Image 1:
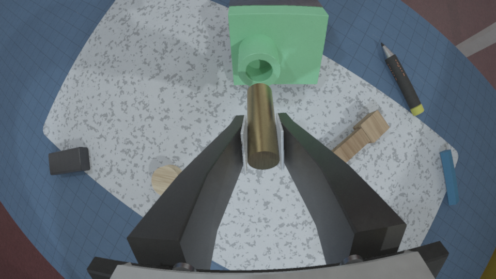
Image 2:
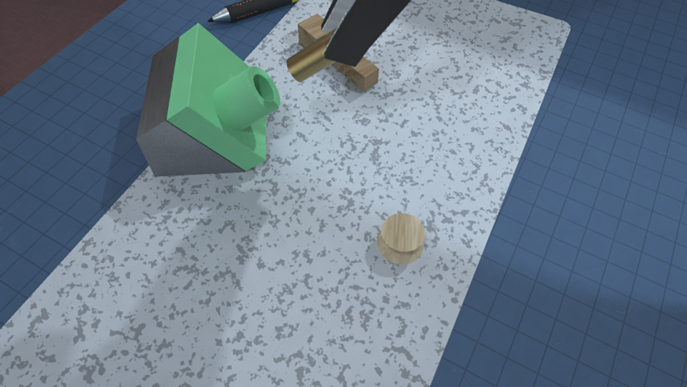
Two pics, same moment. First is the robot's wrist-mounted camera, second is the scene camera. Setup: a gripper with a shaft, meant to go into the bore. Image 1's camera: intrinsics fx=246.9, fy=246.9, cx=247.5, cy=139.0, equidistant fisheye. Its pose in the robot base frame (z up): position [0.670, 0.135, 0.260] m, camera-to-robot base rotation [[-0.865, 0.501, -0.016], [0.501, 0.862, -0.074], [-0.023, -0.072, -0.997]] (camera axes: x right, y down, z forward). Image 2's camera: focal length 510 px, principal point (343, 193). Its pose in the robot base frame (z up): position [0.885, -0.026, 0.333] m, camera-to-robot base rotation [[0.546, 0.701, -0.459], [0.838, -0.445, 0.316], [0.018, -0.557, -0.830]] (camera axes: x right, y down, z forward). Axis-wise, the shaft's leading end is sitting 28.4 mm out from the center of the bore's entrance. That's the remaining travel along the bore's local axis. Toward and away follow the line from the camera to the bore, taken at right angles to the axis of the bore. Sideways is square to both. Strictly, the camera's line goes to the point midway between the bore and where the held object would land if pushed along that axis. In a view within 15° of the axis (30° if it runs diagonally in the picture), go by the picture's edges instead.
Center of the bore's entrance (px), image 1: (259, 71)
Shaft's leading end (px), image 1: (259, 93)
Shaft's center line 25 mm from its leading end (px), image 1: (261, 116)
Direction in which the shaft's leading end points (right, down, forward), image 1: [-0.01, -0.77, 0.64]
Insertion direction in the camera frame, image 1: [0.00, -0.77, 0.64]
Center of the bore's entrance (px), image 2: (264, 88)
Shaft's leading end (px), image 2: (294, 70)
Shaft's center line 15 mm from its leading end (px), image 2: (311, 59)
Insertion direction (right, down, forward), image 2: [-0.82, 0.37, 0.44]
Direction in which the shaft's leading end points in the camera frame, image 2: [-0.82, 0.37, 0.44]
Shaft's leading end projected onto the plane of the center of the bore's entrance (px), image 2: (264, 88)
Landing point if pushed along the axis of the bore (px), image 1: (258, 71)
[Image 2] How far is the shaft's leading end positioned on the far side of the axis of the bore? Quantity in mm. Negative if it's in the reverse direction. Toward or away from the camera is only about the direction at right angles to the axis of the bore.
-0.7
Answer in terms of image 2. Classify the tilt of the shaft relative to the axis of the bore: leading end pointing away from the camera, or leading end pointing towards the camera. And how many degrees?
0°
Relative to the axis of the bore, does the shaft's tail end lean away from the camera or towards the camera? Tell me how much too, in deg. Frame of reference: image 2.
0°
